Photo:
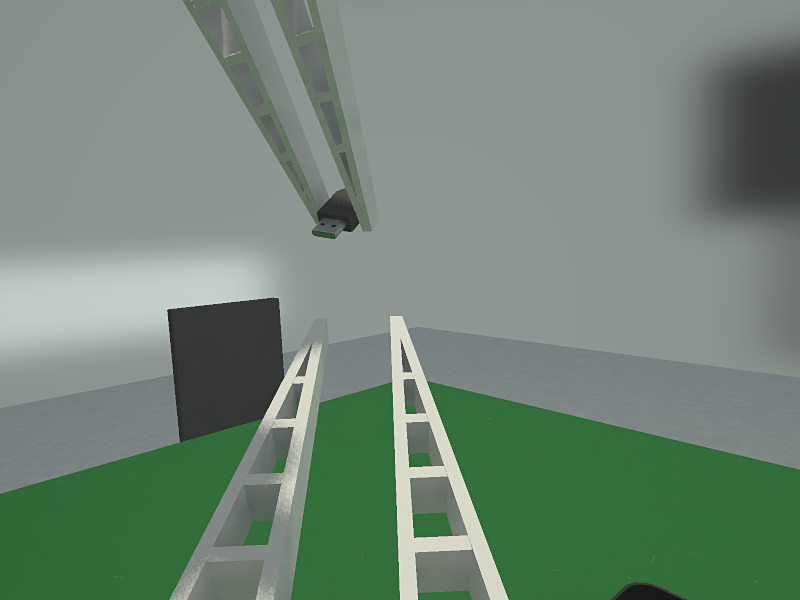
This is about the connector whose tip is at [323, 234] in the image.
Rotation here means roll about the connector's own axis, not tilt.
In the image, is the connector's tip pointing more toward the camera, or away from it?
Toward

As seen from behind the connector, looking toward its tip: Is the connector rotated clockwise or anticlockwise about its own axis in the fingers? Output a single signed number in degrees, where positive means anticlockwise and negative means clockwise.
13
